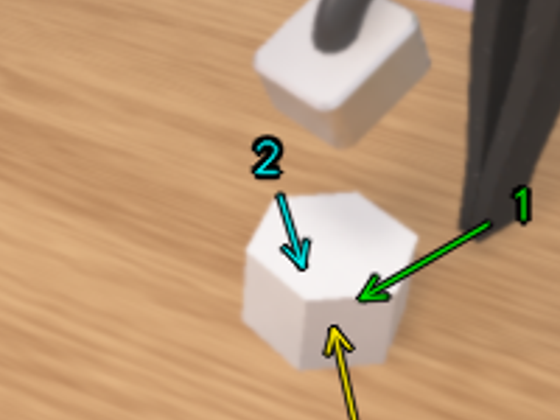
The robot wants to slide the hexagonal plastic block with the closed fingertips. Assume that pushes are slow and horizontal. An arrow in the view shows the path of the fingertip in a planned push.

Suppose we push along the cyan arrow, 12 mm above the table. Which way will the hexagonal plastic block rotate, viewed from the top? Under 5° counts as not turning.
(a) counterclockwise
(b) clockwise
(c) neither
a
